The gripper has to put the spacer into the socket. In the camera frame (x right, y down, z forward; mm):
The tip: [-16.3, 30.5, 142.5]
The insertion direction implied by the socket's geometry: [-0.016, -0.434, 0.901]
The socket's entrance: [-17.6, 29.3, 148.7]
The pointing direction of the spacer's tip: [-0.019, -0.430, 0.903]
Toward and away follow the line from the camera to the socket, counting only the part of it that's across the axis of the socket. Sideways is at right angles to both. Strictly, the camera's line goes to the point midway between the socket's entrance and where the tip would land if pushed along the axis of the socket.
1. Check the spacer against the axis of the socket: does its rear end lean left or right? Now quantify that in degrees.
0°
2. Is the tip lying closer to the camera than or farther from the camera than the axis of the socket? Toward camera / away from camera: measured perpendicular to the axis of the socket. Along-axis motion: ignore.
Closer
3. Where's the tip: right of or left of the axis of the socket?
Right
